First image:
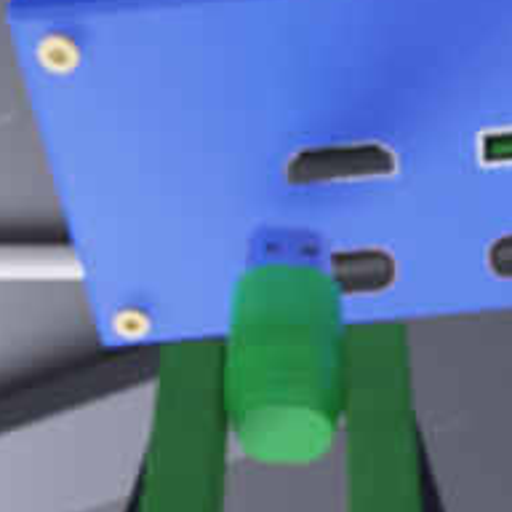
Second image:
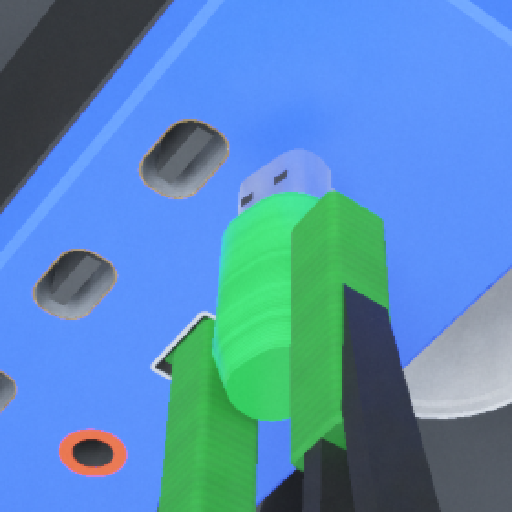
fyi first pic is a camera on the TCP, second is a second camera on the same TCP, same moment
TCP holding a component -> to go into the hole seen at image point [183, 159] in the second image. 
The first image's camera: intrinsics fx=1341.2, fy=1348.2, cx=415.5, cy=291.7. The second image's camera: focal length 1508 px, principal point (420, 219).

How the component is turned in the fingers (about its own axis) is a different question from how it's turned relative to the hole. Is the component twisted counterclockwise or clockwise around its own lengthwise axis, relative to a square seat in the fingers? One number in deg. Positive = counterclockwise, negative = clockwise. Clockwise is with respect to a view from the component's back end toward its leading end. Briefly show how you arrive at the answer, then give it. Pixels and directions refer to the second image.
Across its leading end, its midline runs from (248, 207) to (322, 159)
Square in the fingers, that would run from (257, 214) to (314, 152)
So it's rolled about 14° clockwise
=> -14

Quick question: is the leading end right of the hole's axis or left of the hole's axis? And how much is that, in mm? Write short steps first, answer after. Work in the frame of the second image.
Leading end at (285, 184), hole at (183, 159)
Gap along the axis ≈ 6.1 mm
Pushed straight in, it lands at (286, 155)
Its miss has a component of 101.9 px right
Scale that way ≈ 8.08 px/mm
Offset = 101.9 / 8.08 = 12.6 mm
=> right, 12.6 mm

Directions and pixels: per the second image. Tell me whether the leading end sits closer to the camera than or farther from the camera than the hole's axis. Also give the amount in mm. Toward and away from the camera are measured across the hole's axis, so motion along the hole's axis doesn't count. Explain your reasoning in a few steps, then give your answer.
The second image: leading end at (285, 184), hole at (183, 159)
The first image: leading end at (287, 249), hole at (354, 272)
Let g be the gap along the axis, d the offset away from the second image's camera, and s the offset to the right in the second image
s ≈ 12.6 mm
In the second image it looks 1.3 mm out along the axis: 0.58 g + 0.81 d - 0.05 s = 1.3
In the first image it looks -3.5 mm out along the axis: 0.62 g - 0.45 d - 0.64 s = -3.5
Solving: g = 6.0 mm, d = -1.9 mm
=> closer, 1.9 mm

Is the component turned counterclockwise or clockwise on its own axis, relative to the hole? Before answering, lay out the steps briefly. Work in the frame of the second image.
Across its leading end, its midline runs from (248, 207) to (322, 159)
Matched to the hole, that would run from (257, 214) to (314, 152)
So it's rolled about 14° clockwise
=> clockwise
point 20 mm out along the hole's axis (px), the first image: (358, 365)
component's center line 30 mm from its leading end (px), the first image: (285, 402)
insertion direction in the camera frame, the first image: [-0.06, -0.63, 0.78]
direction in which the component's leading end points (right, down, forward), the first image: [-0.06, -0.63, 0.78]
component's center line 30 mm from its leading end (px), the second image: (279, 350)
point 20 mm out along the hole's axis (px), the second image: (170, 260)
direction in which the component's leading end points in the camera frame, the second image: [-0.05, -0.60, 0.80]
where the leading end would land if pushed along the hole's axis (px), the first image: (288, 222)
